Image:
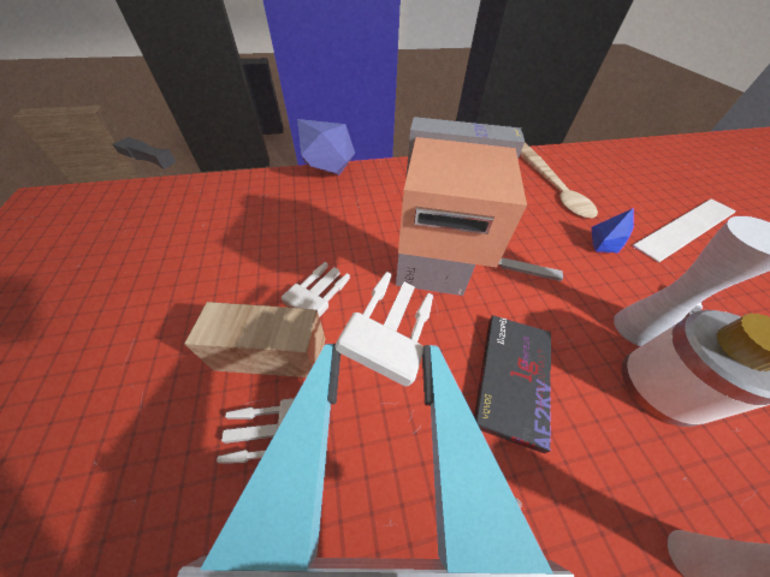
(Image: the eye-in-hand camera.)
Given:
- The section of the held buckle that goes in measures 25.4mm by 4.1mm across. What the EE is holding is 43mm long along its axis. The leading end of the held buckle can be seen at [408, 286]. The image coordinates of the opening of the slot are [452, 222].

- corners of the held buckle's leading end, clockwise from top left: [386, 271], [433, 295], [429, 301], [383, 278]
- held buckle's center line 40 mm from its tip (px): [375, 359]
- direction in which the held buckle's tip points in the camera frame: [0.34, -0.63, 0.70]
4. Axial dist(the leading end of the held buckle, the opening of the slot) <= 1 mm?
no
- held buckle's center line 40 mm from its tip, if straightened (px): [394, 372]
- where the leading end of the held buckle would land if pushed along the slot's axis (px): [410, 269]
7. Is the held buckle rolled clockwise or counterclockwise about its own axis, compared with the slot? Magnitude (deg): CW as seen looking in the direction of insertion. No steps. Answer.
clockwise, 15 deg
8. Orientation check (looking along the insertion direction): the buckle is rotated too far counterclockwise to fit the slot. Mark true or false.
False
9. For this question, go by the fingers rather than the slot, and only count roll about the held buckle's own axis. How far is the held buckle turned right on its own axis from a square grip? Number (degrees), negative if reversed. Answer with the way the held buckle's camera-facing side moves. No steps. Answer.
18
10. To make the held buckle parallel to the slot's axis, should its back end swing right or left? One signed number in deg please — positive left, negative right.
-10
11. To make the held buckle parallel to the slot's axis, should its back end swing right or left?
right
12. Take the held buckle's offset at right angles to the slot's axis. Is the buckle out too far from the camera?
Yes
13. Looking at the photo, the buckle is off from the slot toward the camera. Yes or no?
No
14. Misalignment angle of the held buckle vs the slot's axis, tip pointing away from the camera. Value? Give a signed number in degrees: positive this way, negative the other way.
9
